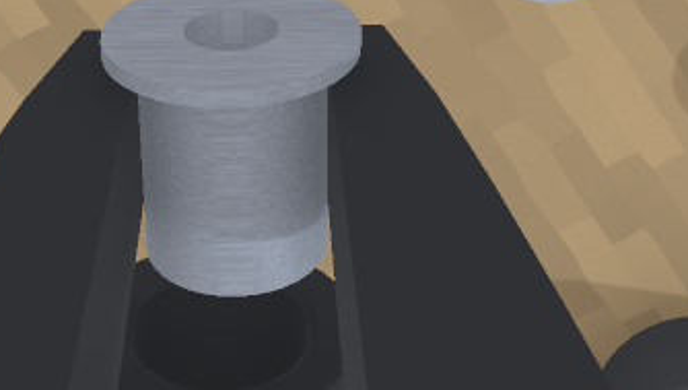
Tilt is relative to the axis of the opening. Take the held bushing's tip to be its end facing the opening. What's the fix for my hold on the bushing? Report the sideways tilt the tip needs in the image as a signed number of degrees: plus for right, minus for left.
-2°
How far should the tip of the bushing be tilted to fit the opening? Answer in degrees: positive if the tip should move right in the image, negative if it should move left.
-2°
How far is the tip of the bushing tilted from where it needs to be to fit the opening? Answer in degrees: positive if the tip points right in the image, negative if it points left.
+2°
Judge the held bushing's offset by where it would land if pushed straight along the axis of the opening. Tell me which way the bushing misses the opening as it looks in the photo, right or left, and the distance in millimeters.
Right, 1.8 millimeters
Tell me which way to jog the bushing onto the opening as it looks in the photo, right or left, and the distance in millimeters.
Left, 1.8 millimeters
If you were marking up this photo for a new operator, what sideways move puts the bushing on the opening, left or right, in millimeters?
Left, 1.8 mm
